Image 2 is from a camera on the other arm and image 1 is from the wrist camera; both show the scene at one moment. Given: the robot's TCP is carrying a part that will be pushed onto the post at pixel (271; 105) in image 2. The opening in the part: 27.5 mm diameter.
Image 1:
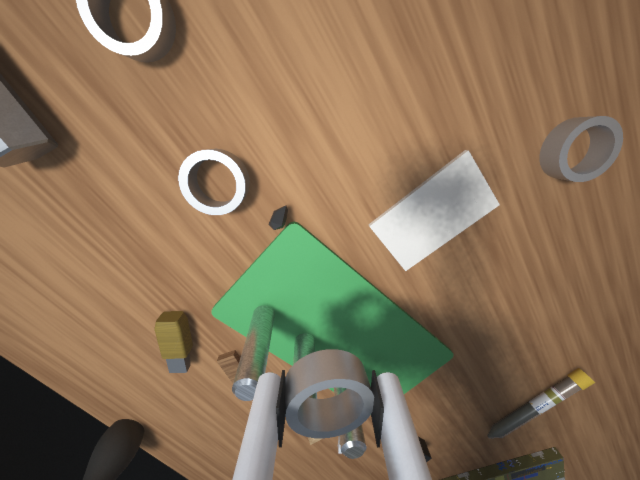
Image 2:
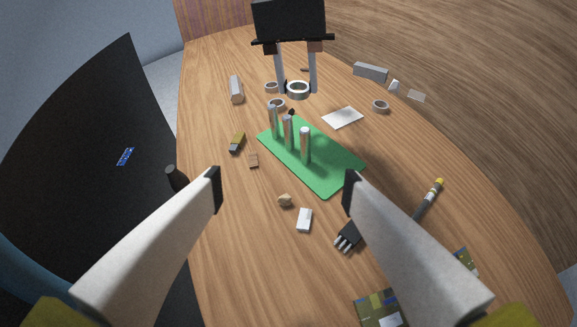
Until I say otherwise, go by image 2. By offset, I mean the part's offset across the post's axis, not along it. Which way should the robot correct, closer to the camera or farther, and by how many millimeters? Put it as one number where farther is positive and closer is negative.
-9.9 mm
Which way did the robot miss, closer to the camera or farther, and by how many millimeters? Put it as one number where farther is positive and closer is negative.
+9.9 mm
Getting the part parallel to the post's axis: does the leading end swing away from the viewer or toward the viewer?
Toward
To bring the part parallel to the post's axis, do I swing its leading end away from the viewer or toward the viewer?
Toward
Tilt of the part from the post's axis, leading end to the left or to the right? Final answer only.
Left
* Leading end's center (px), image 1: [325, 378]
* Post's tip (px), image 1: [246, 393]
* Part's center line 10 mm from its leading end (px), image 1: [329, 399]
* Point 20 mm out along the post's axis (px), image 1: [237, 433]
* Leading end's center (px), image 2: [298, 94]
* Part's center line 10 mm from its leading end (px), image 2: [298, 88]
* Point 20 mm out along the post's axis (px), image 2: [270, 95]
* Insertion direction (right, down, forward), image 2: [0.06, 0.67, 0.74]
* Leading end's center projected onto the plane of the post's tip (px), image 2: [298, 99]
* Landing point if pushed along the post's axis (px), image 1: [323, 360]
